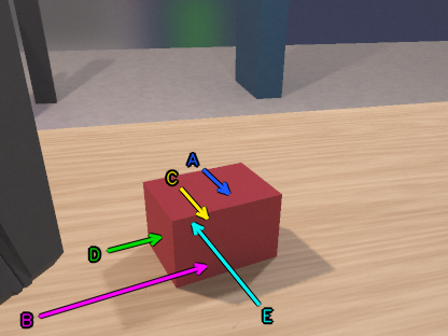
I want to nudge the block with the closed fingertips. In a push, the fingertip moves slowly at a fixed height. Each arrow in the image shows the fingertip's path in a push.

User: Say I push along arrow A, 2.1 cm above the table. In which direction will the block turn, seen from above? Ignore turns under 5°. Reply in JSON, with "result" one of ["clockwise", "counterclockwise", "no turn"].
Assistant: {"result": "clockwise"}
